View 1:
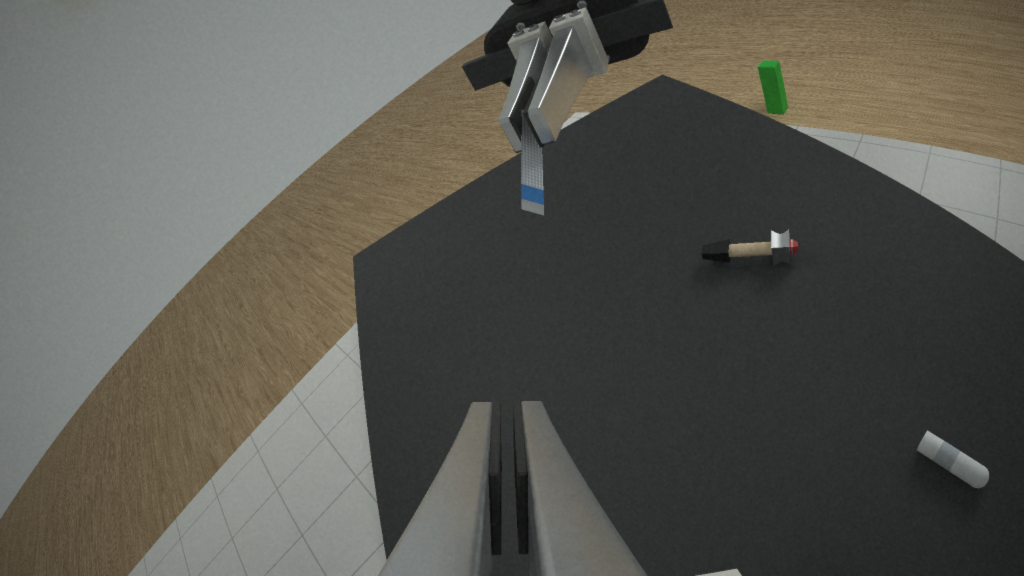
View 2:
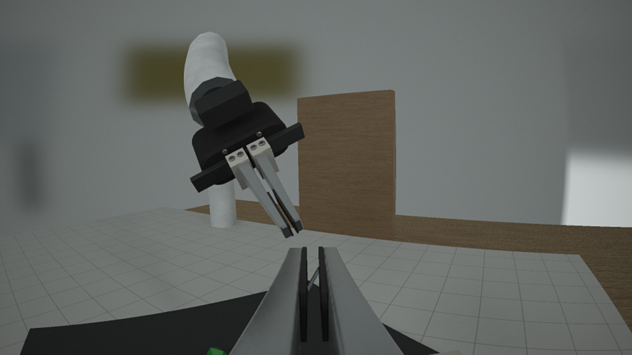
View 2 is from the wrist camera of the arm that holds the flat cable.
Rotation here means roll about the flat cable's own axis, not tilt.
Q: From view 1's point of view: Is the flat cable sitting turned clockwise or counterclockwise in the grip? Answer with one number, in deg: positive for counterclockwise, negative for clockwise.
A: 30
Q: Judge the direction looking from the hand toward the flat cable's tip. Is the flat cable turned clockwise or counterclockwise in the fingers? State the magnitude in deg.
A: 30 deg clockwise
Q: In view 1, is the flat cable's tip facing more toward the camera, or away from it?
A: toward
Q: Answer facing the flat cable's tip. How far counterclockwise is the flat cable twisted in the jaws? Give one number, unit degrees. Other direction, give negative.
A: 30
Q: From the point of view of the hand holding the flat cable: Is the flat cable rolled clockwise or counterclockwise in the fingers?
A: clockwise
